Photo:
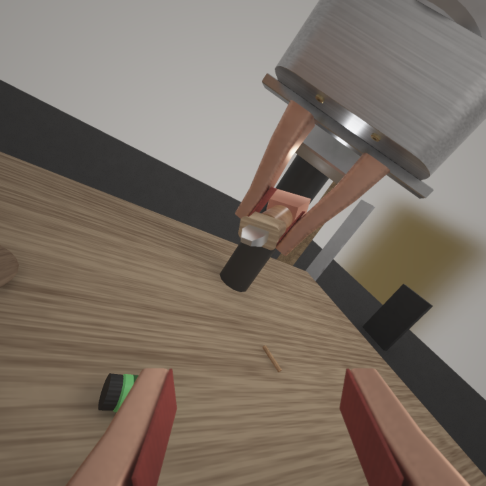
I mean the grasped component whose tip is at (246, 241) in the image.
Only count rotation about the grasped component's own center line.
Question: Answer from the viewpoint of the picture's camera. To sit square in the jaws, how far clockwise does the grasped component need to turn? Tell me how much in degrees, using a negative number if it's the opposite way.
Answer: 21
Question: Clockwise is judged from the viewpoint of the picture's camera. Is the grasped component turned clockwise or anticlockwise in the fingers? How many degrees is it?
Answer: 21° anticlockwise
